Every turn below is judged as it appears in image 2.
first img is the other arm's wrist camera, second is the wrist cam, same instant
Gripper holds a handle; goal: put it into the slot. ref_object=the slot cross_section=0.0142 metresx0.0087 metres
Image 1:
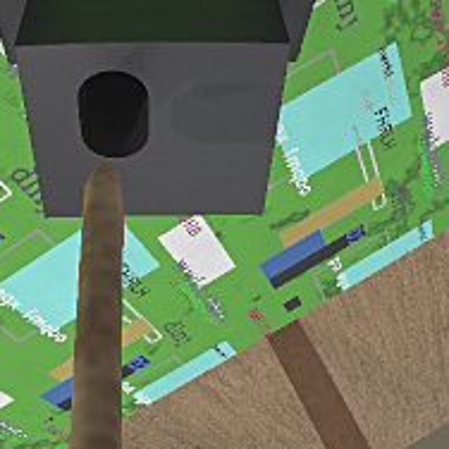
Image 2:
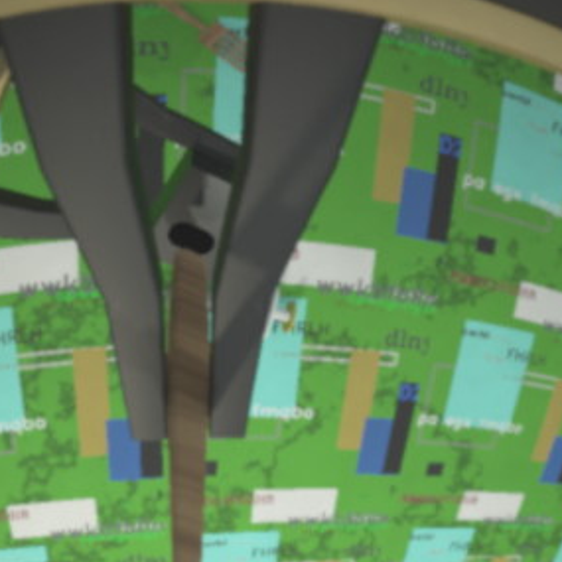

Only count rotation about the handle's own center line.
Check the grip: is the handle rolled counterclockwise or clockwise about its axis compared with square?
clockwise
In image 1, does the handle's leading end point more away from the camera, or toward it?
away
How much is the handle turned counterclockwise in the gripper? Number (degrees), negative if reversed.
-28
